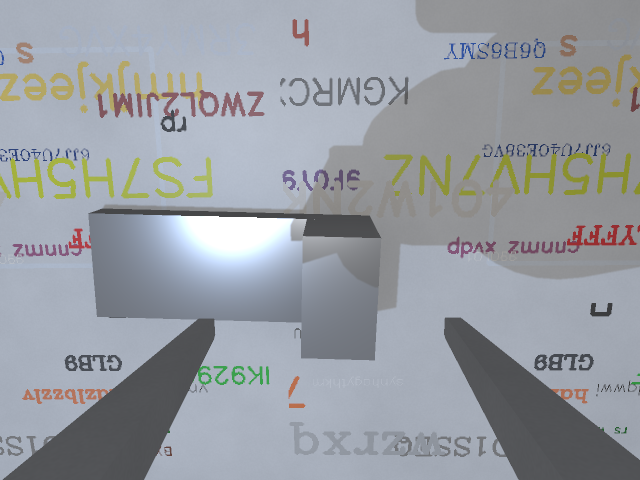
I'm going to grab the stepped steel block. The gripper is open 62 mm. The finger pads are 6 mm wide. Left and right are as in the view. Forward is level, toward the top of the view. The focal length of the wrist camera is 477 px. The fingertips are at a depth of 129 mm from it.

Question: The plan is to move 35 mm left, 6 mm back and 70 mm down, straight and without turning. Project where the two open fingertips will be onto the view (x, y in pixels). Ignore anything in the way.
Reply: [170, 273] and [318, 272]

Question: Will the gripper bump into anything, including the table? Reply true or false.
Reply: true

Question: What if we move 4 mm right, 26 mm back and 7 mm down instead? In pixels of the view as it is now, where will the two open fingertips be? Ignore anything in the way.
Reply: [239, 398] and [448, 398]

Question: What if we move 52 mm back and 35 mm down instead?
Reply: [243, 421] and [413, 421]

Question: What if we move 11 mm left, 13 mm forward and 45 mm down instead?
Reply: [211, 243] and [385, 242]

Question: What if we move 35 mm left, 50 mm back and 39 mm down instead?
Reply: [152, 409] and [317, 409]

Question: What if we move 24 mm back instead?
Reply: [218, 406] and [439, 406]
